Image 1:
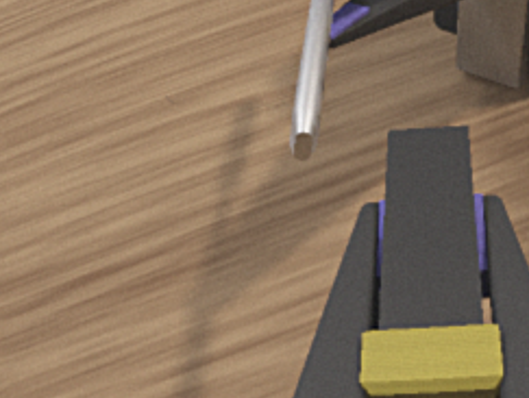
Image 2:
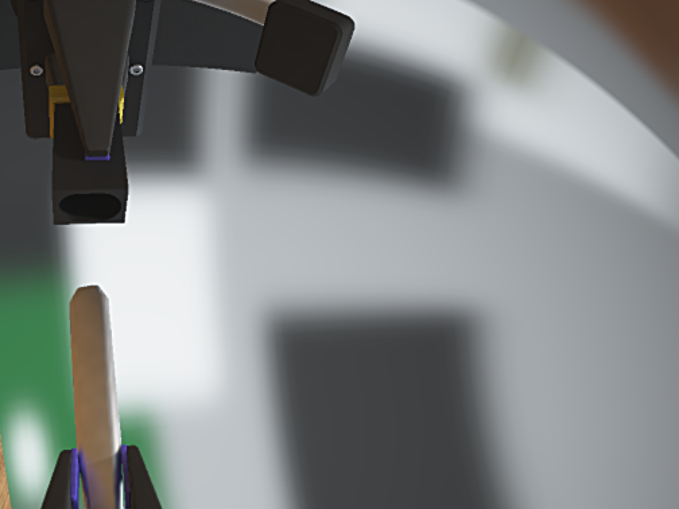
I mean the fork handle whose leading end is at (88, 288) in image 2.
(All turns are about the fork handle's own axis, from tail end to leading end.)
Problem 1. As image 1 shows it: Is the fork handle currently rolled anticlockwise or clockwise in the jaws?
clockwise
